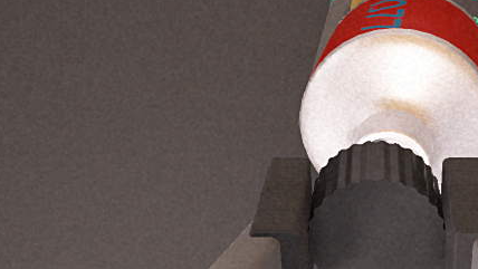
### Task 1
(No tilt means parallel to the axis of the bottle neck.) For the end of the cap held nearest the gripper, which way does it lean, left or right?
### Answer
right

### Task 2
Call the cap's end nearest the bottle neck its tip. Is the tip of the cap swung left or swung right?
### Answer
It's swung left.

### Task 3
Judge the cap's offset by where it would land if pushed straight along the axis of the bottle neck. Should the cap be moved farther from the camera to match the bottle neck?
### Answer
Yes

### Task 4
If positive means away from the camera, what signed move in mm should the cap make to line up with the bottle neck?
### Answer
+8.6 mm

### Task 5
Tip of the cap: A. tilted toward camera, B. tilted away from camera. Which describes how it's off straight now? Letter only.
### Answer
B

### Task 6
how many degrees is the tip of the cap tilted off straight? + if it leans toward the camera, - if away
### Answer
-2°
